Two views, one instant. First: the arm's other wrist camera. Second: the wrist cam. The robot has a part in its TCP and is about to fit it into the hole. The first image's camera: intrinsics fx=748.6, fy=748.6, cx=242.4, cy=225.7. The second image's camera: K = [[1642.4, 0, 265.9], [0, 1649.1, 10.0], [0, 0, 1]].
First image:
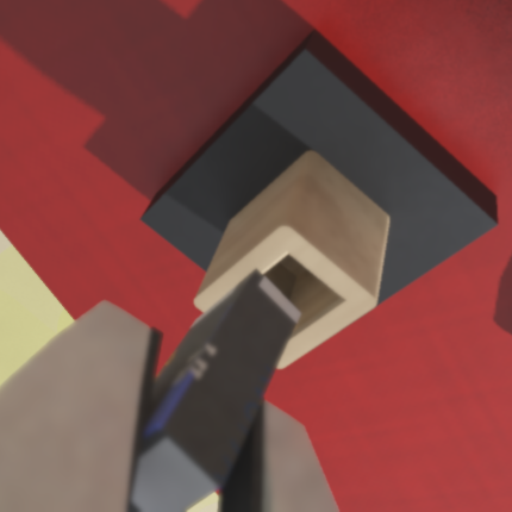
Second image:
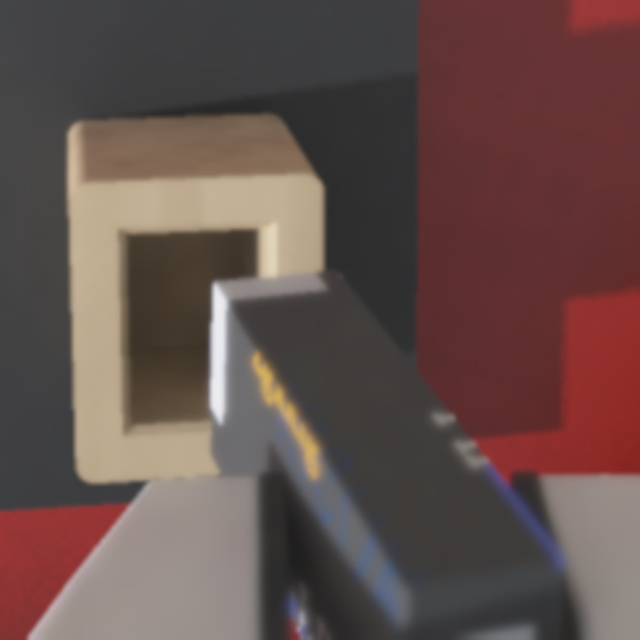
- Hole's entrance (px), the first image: (281, 302)
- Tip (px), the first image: (247, 315)
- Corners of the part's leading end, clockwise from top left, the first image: (196, 318), (256, 266), (301, 312), (239, 361)
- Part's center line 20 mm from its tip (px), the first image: (209, 382)
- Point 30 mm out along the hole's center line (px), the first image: (240, 436)
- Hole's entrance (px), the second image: (199, 329)
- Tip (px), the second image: (271, 360)
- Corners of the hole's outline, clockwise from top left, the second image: (126, 235), (268, 229), (270, 420), (130, 428)
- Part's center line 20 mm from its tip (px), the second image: (353, 490)
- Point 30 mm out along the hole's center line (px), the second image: (233, 473)
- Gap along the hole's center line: 0.83 cm
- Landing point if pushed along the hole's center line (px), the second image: (260, 326)
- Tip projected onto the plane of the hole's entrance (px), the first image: (259, 284)
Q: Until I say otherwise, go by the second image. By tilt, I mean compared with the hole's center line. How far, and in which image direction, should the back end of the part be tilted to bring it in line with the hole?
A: 8° to the left
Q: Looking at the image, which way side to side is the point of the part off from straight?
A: Left
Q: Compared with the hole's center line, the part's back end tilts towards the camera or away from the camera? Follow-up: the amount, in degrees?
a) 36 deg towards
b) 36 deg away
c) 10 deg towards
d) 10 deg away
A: d
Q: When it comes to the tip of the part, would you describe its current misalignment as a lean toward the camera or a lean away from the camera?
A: Toward
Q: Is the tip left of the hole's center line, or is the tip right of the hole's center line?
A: Right
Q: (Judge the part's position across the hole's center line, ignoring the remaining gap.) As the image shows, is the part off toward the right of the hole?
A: Yes
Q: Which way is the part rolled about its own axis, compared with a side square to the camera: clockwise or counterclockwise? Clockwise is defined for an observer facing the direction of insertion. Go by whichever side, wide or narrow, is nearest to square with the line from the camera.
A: Clockwise
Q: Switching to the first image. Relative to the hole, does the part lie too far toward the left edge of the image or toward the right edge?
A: It lies too far toward the left edge.
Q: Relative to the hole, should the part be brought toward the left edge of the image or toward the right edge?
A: It should be brought toward the right edge.
